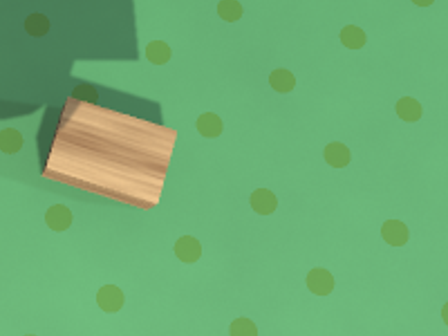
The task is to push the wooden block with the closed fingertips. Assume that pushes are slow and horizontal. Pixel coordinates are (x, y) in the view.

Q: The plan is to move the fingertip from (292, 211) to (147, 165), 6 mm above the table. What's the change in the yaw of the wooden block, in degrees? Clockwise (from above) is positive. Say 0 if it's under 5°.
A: 0
